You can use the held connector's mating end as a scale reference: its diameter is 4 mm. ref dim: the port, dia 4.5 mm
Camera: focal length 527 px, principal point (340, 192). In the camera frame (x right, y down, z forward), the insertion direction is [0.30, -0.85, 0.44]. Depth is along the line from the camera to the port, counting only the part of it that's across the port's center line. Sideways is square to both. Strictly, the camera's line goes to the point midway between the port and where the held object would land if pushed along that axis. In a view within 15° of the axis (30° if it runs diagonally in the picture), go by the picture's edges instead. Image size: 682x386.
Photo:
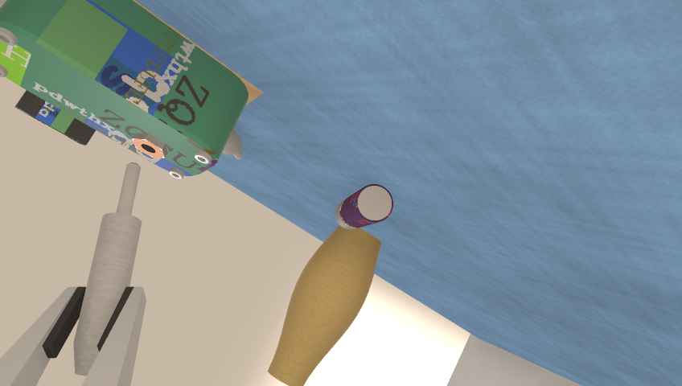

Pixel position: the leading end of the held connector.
(134, 164)
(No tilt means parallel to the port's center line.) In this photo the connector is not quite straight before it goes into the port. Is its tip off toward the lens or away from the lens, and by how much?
Away from the lens, 9°
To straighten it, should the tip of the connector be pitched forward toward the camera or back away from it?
The tip should be pitched forward toward the camera.
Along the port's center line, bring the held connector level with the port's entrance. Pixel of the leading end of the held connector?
(142, 149)
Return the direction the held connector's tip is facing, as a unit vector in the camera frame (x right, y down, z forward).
[0.00, -0.89, 0.46]
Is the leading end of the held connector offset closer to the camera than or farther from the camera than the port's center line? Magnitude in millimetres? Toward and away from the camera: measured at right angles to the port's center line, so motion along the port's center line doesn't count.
farther, 3.0 mm
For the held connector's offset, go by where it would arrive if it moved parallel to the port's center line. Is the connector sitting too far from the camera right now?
Yes
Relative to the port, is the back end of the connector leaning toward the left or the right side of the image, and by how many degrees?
Toward the right side, 15 degrees
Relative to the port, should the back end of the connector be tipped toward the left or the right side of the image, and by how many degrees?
Toward the left side, 15 degrees
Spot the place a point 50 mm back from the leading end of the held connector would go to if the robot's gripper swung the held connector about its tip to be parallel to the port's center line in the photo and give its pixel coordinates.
(40, 327)
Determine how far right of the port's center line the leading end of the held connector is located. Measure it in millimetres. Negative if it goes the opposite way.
-1.2
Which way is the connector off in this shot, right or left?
It's off to the left.
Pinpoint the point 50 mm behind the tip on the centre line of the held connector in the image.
(97, 336)
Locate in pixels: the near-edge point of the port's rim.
(149, 145)
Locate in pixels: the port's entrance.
(148, 148)
